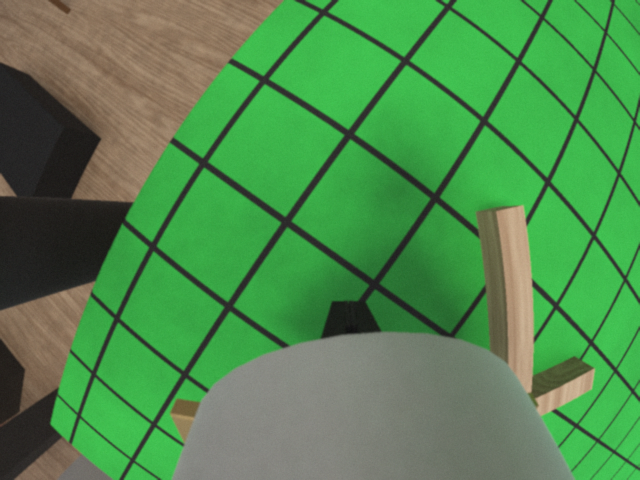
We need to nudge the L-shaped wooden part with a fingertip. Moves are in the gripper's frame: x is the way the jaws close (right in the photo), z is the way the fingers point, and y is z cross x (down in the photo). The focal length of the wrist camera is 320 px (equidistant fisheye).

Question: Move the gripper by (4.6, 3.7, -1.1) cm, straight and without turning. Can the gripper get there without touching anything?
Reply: Yes
